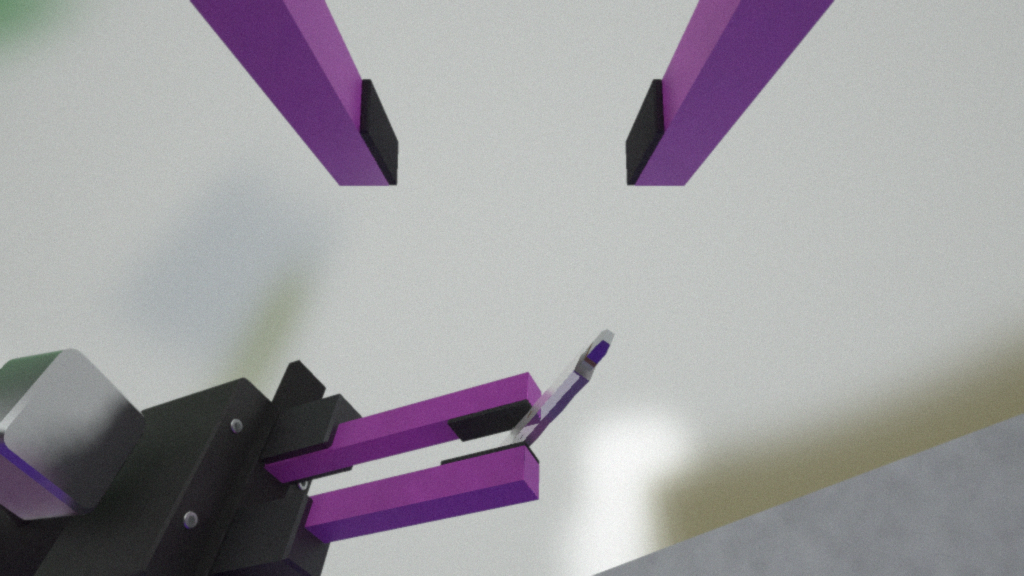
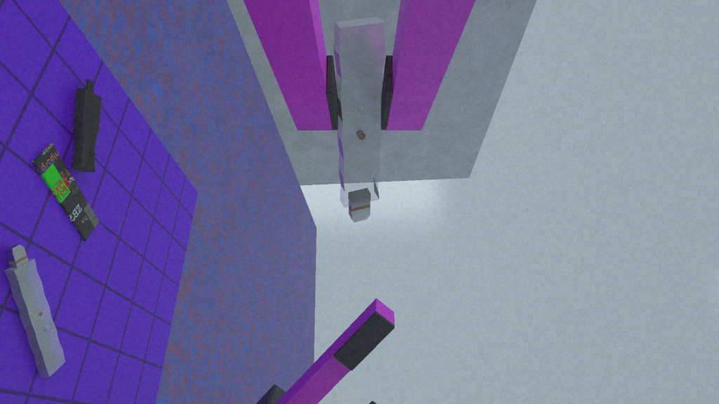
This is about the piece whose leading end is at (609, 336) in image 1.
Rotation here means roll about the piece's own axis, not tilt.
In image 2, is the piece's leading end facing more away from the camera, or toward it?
away
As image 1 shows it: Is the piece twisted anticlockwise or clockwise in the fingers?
clockwise
